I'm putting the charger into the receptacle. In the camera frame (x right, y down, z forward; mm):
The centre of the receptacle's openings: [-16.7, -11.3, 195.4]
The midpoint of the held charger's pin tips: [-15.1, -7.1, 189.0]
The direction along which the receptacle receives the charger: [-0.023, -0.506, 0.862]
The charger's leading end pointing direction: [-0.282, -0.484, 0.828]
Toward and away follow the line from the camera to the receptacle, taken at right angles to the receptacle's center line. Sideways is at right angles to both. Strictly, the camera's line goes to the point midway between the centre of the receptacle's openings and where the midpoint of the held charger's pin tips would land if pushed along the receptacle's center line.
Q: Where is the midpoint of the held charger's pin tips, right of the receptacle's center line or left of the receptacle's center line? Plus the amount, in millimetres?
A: Right, 1.4 mm
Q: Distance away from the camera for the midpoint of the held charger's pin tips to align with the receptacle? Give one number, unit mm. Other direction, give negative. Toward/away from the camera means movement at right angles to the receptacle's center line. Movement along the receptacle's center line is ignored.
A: -0.2
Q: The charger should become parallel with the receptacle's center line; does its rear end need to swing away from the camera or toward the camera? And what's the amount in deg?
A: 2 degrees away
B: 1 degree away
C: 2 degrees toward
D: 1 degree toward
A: A
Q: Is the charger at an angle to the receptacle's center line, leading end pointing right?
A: No
